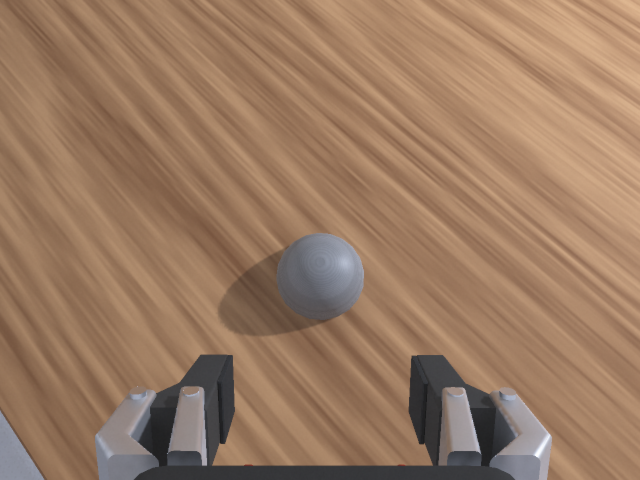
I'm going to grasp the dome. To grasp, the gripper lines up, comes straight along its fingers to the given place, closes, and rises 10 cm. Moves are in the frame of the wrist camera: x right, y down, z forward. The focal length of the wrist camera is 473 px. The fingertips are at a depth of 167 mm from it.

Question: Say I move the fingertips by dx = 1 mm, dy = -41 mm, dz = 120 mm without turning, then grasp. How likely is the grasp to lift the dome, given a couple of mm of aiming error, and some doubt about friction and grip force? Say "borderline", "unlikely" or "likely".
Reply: borderline
